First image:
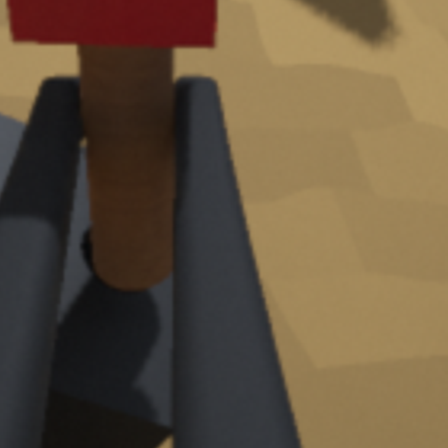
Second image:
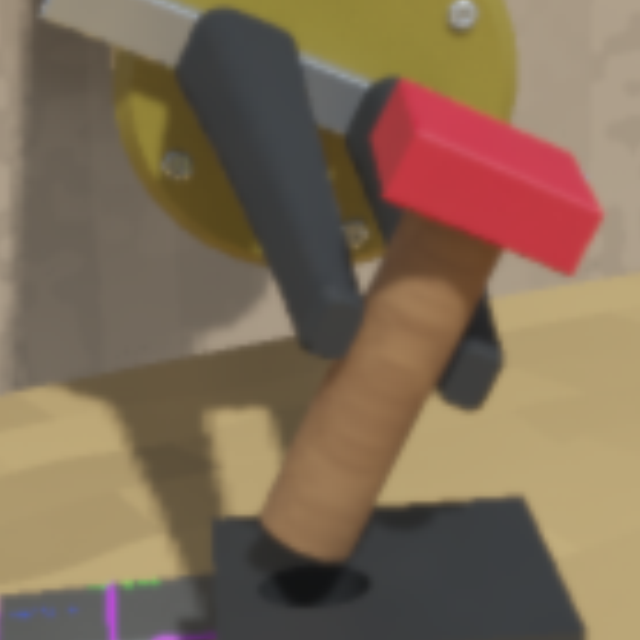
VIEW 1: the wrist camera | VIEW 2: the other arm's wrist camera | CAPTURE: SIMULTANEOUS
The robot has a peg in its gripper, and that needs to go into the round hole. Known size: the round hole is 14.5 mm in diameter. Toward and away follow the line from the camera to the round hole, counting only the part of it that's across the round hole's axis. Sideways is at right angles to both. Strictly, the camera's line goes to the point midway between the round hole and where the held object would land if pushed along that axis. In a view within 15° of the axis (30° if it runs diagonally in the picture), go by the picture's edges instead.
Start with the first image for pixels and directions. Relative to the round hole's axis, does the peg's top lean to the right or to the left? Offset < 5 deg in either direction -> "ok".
left
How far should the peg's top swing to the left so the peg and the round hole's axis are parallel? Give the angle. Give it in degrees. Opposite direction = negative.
-27
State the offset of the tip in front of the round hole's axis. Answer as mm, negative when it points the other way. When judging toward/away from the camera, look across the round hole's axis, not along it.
4.3
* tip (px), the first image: (134, 259)
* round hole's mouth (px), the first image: (121, 254)
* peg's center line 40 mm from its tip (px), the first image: (125, 45)
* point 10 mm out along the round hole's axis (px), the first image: (146, 220)
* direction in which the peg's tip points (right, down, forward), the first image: [0.00, 0.81, 0.59]
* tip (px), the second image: (306, 531)
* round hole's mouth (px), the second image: (314, 585)
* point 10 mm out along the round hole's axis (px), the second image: (310, 511)
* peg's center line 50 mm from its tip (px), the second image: (477, 186)
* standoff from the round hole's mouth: 5.6 mm
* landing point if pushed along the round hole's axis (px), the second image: (308, 572)
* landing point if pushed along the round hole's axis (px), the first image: (120, 278)
